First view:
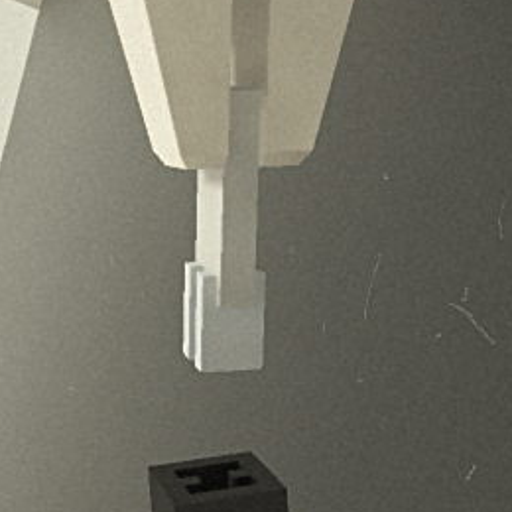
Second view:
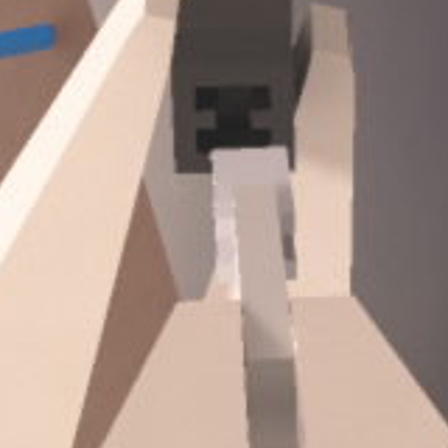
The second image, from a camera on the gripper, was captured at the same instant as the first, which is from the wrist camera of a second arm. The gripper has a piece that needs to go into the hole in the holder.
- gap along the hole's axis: 12.3 mm
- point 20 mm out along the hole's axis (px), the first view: (203, 295)

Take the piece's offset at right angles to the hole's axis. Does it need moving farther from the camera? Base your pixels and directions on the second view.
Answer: Yes.

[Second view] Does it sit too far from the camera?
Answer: No.
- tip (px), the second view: (249, 178)
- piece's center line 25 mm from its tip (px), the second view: (268, 369)

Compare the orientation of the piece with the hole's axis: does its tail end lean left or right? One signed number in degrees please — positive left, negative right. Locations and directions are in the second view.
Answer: -4

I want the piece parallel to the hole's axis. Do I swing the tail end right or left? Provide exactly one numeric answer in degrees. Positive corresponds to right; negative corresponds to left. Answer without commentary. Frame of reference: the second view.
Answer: -4

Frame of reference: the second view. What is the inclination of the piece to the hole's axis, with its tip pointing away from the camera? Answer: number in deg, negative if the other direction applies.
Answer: -3

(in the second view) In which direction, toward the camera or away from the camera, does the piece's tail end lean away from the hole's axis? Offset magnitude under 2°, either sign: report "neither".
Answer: away

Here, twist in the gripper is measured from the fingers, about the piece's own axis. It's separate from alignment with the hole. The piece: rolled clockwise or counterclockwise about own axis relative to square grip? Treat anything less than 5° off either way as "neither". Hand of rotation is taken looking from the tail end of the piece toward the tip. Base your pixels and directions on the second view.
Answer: neither
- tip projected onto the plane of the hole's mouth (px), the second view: (251, 110)

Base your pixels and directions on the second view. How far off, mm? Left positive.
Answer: -1.8 mm

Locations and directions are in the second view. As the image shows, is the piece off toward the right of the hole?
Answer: Yes
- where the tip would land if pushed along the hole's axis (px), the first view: (228, 471)
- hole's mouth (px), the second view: (233, 119)
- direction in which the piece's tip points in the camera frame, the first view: [-0.01, 0.98, 0.20]
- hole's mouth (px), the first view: (214, 477)
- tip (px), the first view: (222, 361)
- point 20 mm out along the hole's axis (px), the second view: (227, 236)

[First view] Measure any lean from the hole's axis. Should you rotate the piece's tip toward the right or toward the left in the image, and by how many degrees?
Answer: Toward the right, 5°
